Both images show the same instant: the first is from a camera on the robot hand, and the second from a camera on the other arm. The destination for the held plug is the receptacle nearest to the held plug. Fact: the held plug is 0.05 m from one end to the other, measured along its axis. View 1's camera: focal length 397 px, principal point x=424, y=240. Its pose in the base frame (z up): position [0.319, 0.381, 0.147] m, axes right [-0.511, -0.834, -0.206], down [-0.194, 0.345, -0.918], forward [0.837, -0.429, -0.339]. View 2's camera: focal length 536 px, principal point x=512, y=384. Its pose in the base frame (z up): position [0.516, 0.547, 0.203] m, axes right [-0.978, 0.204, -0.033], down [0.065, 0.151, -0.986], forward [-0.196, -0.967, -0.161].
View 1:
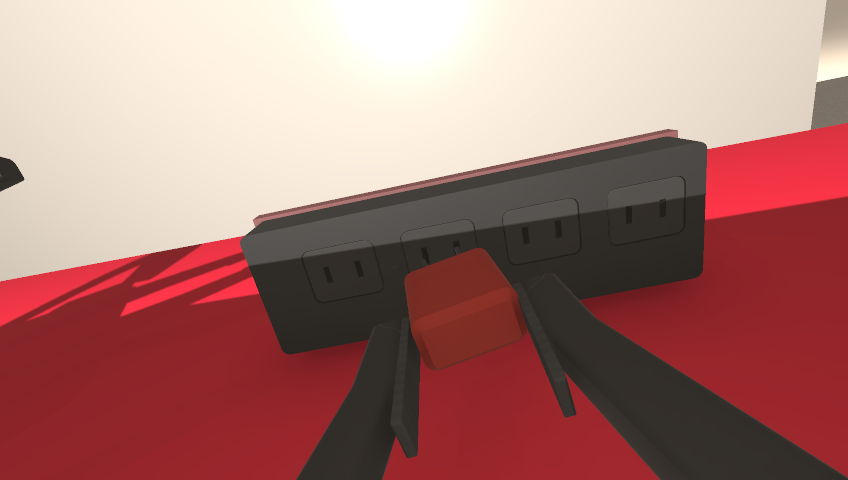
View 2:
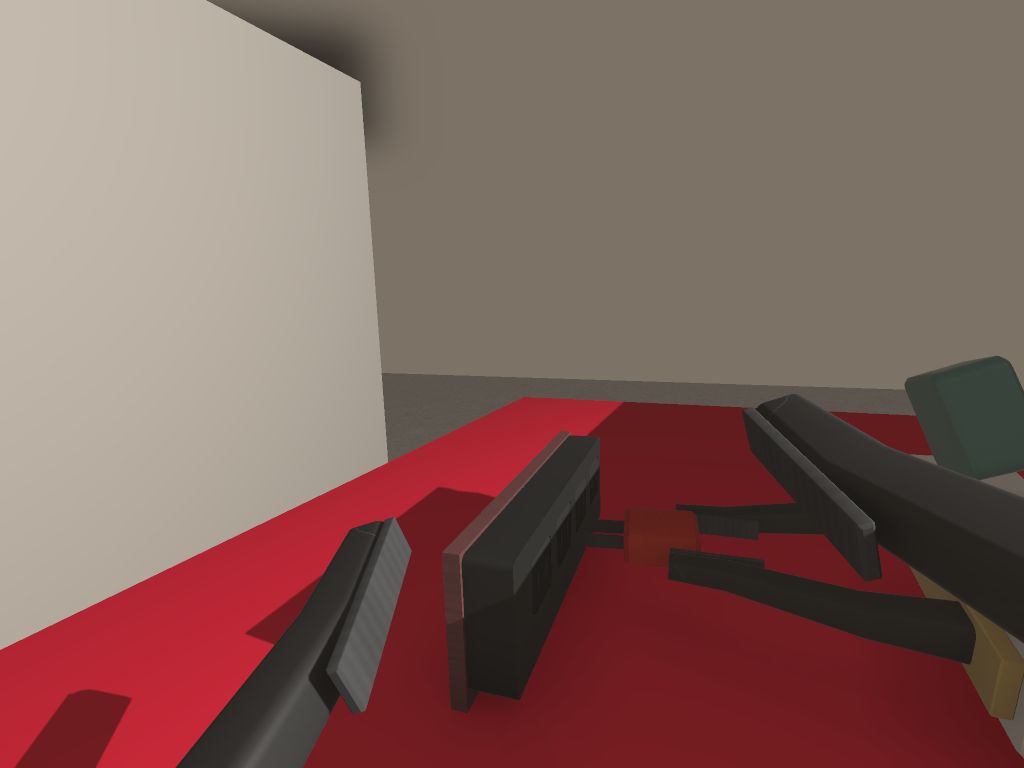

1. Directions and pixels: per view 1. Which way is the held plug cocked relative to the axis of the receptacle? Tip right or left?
Left

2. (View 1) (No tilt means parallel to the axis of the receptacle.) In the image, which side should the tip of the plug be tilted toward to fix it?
Right

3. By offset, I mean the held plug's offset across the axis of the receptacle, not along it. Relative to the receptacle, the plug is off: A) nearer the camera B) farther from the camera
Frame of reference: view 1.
A

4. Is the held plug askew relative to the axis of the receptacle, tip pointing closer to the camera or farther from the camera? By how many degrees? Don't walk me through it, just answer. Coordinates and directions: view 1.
Farther, 1 degree

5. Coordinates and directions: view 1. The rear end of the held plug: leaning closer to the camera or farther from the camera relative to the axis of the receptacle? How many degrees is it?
Closer, 1 degree

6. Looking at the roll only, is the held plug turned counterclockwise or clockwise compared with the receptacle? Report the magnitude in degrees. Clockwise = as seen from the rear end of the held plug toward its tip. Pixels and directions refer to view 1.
Counterclockwise, 8 degrees
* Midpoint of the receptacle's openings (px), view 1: x=441, y=252
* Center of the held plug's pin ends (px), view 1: x=442, y=260
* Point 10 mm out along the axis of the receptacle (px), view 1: x=442, y=263
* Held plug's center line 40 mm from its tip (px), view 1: x=464, y=315
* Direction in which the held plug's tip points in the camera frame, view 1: [-0.11, -0.32, 0.94]
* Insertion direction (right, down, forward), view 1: [-0.01, -0.34, 0.94]
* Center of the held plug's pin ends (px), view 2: x=588, y=532
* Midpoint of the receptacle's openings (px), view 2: x=564, y=533
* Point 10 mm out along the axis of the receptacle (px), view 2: x=584, y=535
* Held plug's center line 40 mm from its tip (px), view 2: x=676, y=538
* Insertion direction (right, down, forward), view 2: [-0.95, -0.02, 0.33]
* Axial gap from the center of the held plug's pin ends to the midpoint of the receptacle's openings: 12.0 mm
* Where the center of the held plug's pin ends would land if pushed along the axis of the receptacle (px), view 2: x=564, y=529
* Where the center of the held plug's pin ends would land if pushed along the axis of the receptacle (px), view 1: x=440, y=248

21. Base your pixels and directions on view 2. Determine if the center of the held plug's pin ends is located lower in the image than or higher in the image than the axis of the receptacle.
Higher

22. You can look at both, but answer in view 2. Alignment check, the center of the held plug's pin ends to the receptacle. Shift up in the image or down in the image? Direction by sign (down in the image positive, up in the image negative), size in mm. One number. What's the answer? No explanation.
+1.8
